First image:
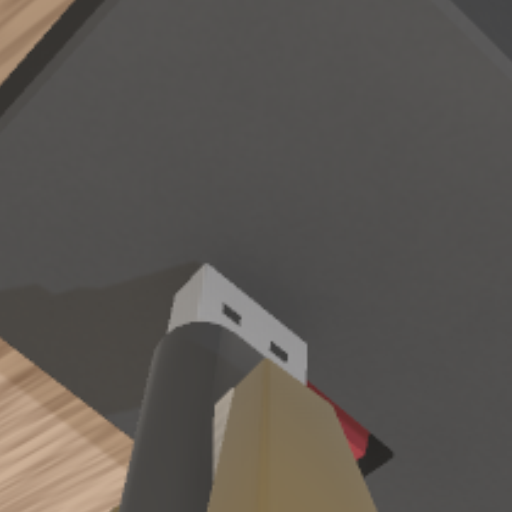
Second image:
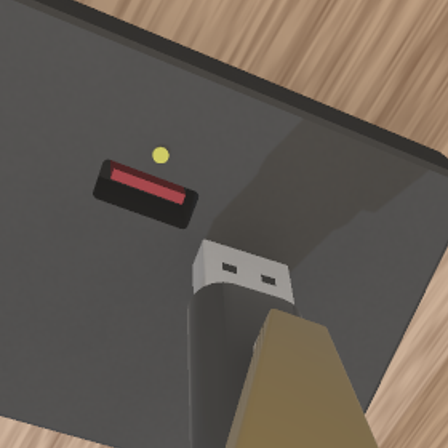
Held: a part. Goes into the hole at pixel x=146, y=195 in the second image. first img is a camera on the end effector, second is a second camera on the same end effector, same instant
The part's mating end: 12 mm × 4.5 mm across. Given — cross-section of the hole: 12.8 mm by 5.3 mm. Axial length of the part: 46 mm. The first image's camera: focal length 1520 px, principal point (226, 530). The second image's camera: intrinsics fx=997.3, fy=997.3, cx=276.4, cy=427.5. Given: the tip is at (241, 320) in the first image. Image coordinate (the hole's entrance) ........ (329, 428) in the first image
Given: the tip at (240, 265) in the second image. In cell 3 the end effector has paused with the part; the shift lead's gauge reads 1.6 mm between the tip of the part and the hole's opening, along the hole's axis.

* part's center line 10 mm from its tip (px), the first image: (234, 375)
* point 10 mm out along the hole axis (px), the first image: (313, 500)
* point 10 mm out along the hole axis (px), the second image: (149, 217)
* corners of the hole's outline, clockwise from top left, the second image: (104, 157), (200, 193), (186, 230), (91, 197)
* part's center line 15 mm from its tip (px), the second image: (246, 329)
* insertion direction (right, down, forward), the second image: [-0.15, -0.47, 0.87]
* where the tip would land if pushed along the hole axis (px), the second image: (238, 261)
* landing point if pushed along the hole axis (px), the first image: (245, 309)
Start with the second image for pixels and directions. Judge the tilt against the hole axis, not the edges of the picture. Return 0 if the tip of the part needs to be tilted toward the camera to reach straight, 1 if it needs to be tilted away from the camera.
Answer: 1
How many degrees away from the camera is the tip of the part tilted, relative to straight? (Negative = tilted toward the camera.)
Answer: -11°
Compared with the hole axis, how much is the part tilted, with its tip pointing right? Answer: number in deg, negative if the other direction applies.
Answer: 6
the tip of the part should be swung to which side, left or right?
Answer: left
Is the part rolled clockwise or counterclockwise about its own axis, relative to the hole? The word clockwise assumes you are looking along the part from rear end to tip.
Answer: counterclockwise
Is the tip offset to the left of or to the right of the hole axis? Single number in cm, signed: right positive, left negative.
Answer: 1.0
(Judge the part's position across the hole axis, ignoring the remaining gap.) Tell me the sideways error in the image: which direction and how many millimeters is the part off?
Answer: Right, 10 mm
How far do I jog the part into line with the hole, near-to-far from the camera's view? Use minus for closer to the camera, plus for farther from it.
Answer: -12 mm
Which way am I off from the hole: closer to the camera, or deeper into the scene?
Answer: Deeper into the scene.
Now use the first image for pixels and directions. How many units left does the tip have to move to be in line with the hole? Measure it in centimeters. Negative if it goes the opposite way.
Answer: -1.0
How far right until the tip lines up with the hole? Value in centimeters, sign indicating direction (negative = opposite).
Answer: 1.0
